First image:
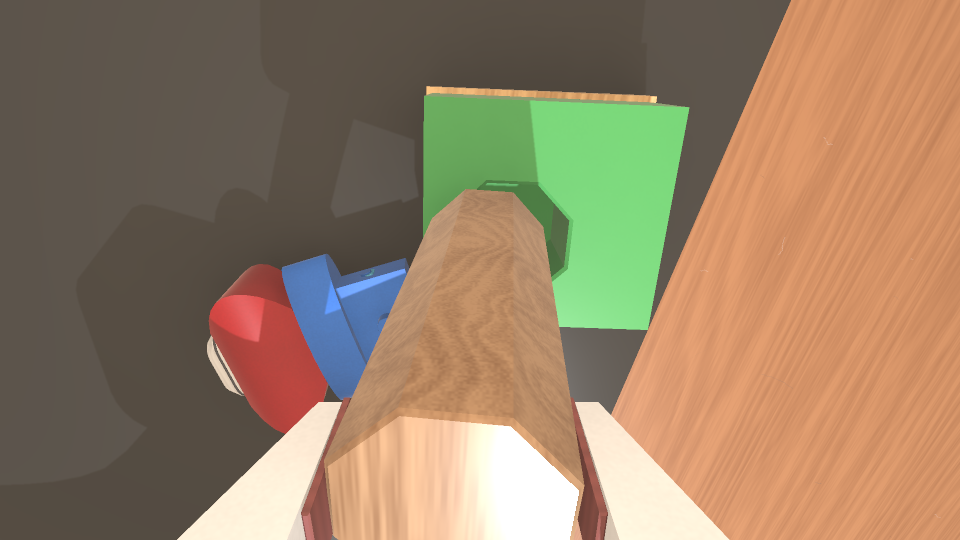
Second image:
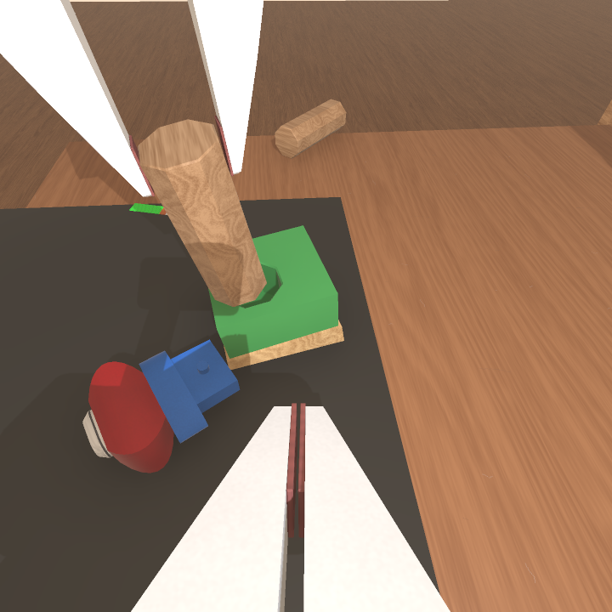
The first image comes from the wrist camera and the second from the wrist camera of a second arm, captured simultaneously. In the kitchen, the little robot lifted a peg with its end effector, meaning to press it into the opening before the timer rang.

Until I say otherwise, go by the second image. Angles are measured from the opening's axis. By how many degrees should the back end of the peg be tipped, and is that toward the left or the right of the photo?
4°, toward the right.
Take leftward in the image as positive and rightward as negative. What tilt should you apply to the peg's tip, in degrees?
4°
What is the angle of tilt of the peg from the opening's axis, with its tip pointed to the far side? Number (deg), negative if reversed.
4
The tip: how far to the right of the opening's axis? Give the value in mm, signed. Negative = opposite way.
-6.9
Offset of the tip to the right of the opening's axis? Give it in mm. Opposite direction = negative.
-6.9
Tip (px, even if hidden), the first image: [485, 242]
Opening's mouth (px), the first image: [508, 242]
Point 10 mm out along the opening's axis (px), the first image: [511, 253]
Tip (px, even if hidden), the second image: [239, 283]
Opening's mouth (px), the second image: [250, 283]
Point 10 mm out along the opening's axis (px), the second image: [247, 271]
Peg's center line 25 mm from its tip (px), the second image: [227, 256]
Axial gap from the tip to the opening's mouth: 1.8 mm
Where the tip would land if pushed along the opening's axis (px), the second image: [239, 285]
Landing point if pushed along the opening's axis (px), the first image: [485, 241]
